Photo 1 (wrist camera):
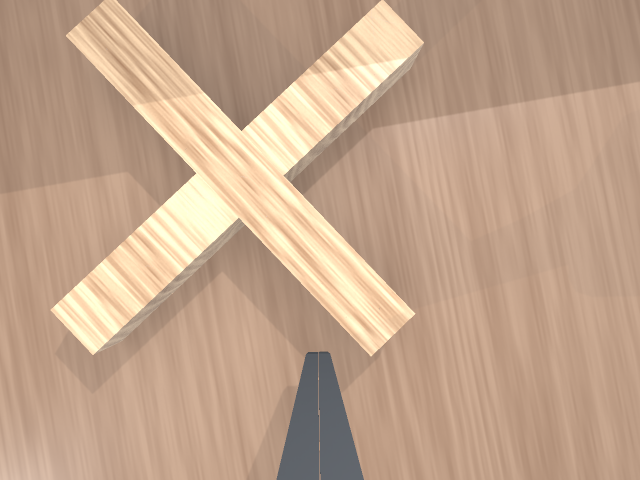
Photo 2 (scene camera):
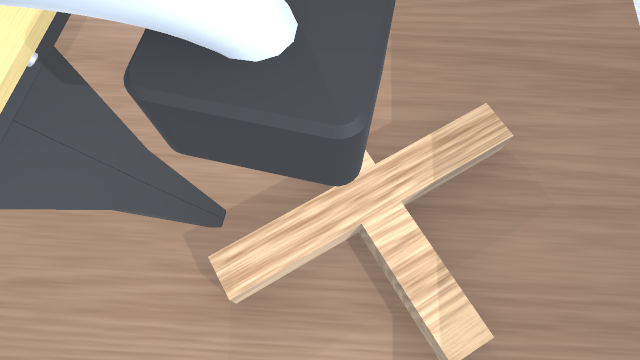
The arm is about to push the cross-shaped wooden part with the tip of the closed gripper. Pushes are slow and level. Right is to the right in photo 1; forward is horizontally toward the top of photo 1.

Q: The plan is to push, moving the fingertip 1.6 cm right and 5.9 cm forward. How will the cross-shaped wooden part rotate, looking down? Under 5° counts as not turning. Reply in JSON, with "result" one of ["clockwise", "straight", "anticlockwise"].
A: {"result": "anticlockwise"}

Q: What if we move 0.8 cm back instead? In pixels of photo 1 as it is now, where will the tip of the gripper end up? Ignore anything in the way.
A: (318, 379)

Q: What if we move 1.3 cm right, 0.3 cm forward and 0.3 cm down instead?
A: (350, 347)
